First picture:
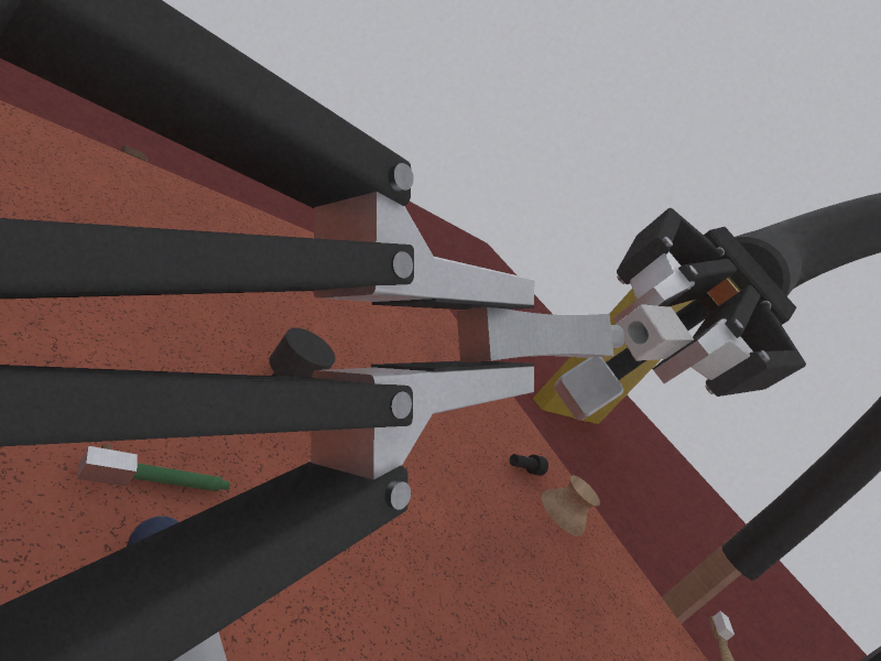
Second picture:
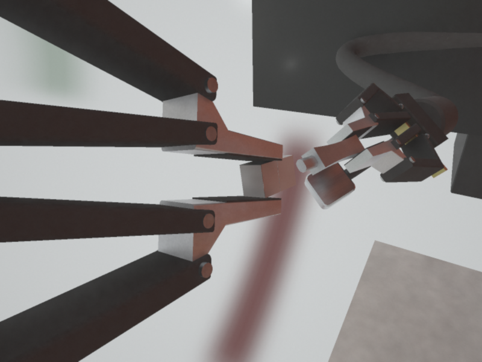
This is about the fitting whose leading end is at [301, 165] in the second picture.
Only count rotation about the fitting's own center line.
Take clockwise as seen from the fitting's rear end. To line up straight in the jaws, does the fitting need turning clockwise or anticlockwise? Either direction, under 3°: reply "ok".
clockwise
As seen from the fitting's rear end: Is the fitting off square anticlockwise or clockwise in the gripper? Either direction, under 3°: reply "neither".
anticlockwise
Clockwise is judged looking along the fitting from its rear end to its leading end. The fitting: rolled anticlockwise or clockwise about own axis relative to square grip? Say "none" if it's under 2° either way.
anticlockwise
